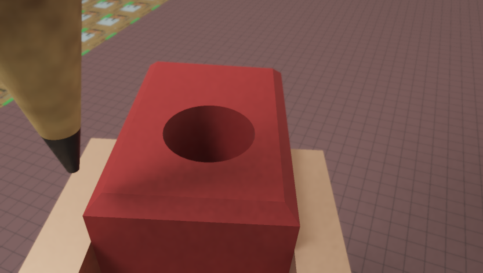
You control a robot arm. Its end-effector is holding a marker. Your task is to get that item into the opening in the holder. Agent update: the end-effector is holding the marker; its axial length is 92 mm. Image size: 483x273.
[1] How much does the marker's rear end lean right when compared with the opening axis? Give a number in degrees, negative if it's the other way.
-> 0
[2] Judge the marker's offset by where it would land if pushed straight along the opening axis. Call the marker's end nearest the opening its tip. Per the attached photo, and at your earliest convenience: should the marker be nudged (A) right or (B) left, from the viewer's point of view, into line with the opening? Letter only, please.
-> A
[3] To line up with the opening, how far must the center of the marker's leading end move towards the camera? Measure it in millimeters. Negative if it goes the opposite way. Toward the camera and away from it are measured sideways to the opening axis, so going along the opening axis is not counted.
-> -11.0
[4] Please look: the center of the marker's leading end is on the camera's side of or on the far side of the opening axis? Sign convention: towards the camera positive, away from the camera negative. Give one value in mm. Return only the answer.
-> 11.0
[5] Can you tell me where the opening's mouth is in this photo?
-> [209, 131]
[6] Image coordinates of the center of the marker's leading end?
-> [73, 169]
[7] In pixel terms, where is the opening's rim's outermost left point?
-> [162, 137]
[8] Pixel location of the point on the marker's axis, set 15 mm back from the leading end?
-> [36, 52]
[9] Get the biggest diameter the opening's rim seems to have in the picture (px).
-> 92 px
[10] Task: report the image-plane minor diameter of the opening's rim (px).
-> 57 px
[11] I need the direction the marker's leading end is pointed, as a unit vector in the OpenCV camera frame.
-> [-0.06, 0.78, 0.62]
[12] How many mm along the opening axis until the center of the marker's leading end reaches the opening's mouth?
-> 5.7 mm
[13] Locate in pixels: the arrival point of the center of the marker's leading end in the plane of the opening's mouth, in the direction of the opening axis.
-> [83, 201]
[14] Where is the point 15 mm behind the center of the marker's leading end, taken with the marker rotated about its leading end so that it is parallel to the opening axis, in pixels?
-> [36, 52]
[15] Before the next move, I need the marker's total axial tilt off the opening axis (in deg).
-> 0 degrees
